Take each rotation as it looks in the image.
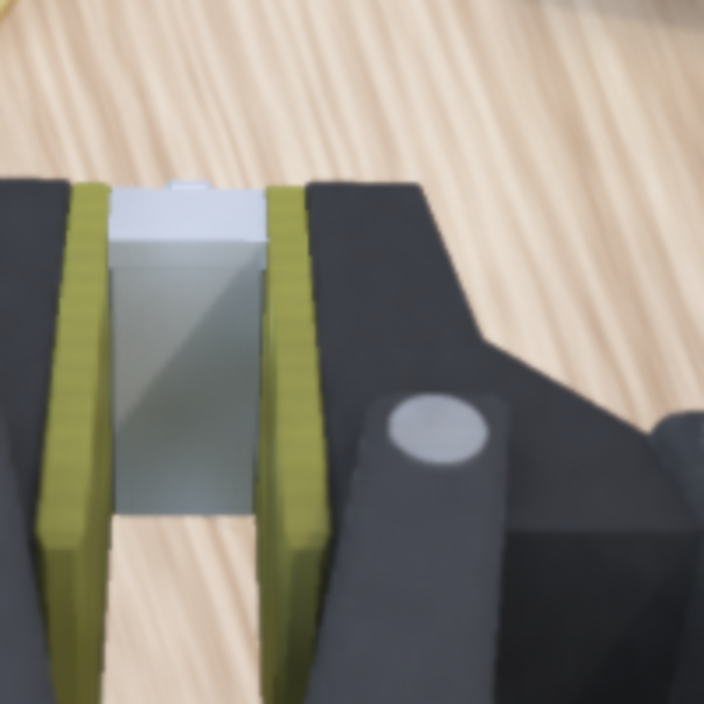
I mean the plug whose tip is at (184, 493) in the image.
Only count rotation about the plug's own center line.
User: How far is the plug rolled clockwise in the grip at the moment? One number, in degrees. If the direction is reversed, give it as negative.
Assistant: 0.0
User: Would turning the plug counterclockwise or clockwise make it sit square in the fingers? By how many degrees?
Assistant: 0.0°
